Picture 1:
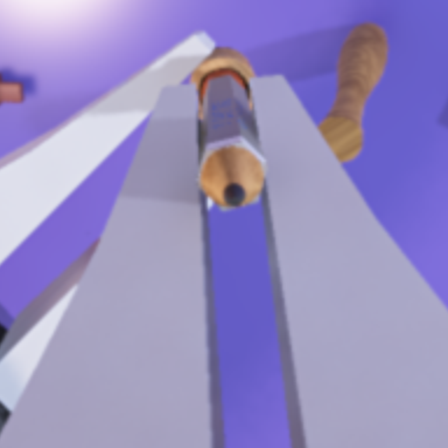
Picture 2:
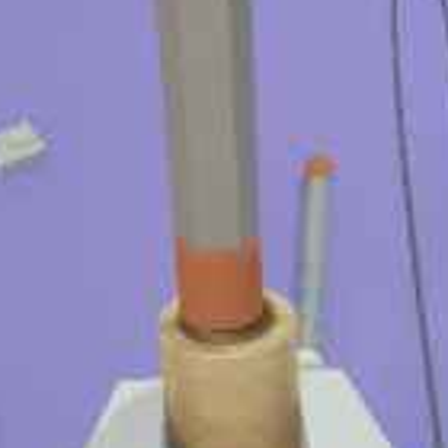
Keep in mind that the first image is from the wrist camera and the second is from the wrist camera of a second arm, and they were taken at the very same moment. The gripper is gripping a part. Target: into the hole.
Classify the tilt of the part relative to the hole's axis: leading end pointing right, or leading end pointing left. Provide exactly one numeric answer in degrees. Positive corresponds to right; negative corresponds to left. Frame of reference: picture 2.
0
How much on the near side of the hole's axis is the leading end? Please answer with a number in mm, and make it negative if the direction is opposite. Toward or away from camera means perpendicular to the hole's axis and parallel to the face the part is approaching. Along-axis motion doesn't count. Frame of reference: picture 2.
-0.4
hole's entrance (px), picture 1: (223,92)
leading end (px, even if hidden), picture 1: (223,89)
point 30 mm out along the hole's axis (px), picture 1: (225,110)
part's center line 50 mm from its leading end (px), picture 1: (226,121)
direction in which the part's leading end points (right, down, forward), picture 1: [-0.06, -0.12, 0.99]
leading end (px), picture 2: (221,314)
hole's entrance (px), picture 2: (227,316)
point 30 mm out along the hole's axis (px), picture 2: (213,81)
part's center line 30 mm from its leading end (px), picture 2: (207,78)
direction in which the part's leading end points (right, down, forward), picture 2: [0.02, 0.81, 0.58]
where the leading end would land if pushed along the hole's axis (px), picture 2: (222,315)
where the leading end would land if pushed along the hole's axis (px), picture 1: (223,89)
